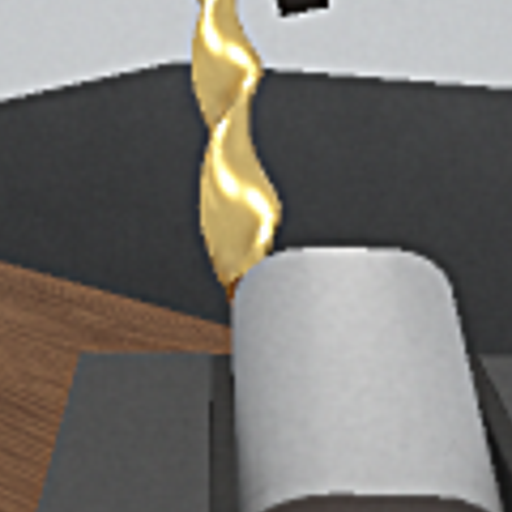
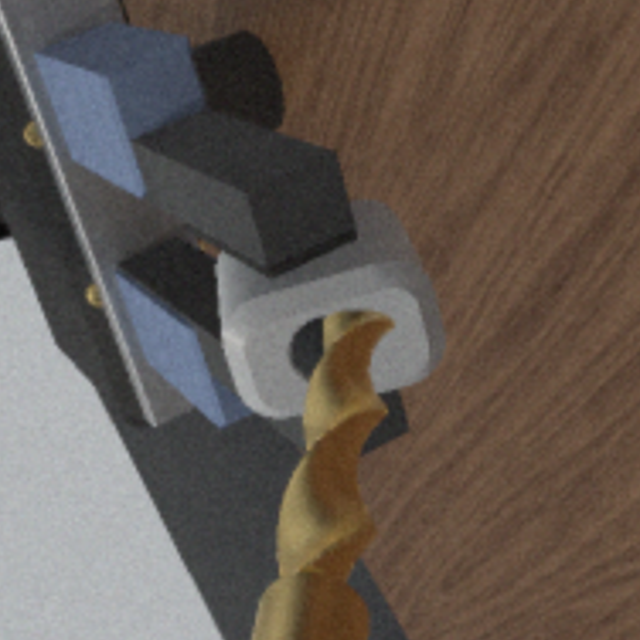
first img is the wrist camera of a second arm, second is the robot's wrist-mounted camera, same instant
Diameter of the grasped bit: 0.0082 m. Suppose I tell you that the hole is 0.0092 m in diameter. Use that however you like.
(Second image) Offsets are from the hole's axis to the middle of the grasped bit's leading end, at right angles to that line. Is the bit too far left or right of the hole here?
right
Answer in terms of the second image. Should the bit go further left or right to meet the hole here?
left
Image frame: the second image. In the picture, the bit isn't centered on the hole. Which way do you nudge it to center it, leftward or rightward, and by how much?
Leftward, 4.3 mm
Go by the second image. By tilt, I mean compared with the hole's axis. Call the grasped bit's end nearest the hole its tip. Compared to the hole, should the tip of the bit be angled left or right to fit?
Left.
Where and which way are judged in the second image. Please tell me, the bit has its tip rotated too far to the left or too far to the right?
Too far to the right.
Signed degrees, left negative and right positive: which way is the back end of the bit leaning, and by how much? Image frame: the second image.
-11.1°
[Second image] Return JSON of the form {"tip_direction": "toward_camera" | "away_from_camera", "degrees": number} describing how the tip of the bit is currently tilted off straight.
{"tip_direction": "away_from_camera", "degrees": 3.8}
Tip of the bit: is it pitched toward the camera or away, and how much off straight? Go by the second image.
Away, 3.8°
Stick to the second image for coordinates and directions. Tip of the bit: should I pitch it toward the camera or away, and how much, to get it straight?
Toward, 3.8°
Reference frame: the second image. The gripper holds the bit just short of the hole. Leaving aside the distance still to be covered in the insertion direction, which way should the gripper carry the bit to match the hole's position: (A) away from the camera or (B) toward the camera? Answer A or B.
A
